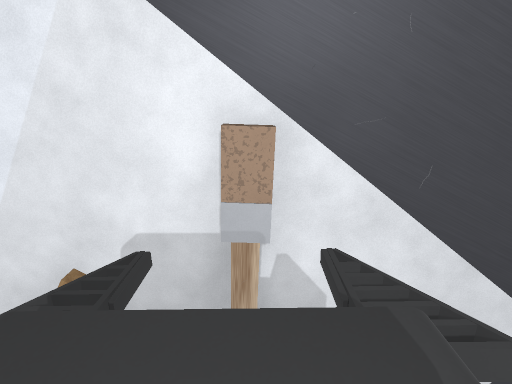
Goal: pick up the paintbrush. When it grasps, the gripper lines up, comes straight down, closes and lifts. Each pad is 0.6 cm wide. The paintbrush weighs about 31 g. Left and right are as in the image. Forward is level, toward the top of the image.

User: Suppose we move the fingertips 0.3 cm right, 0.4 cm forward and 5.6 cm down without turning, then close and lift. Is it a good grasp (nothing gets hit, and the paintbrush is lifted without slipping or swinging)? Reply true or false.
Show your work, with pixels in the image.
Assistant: Open fingertips: (192, 199) and (306, 197)
Their height above the table: 2.0 cm
Way in: clear.
Between the pads: nothing. They close 0.8 cm short of it.
Answer: false

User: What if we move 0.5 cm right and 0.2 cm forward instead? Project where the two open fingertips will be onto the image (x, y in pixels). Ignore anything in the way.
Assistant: (163, 253) and (332, 250)

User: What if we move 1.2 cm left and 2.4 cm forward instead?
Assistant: (112, 199) and (292, 195)

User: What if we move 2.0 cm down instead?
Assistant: (167, 235) and (311, 233)

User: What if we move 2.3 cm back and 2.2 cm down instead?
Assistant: (173, 277) and (307, 275)

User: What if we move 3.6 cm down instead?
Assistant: (177, 221) and (305, 218)

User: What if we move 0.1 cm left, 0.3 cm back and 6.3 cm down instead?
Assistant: (187, 206) and (295, 204)
